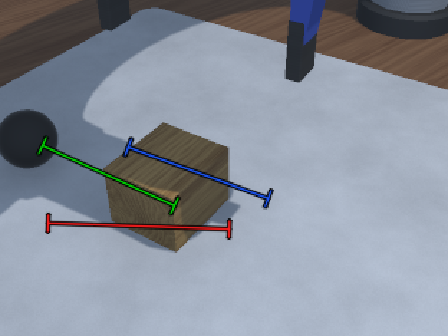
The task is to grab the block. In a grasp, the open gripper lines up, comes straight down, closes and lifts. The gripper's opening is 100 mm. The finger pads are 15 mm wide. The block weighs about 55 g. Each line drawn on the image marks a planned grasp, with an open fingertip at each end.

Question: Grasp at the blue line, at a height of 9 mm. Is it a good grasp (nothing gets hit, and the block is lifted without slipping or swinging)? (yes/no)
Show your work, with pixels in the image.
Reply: Open fingertips: (128, 147) and (268, 198)
Way in: clear.
The fingers overlap it by 29 mm from their tips.
Width at the pads: 46 mm
Once gripped, the pads press on it head-on.
Weight: about 55 g
Center of mass: (169, 184), 25 mm horizontally from the middle of where it's gripped
The pads can hold that.
Answer: yes
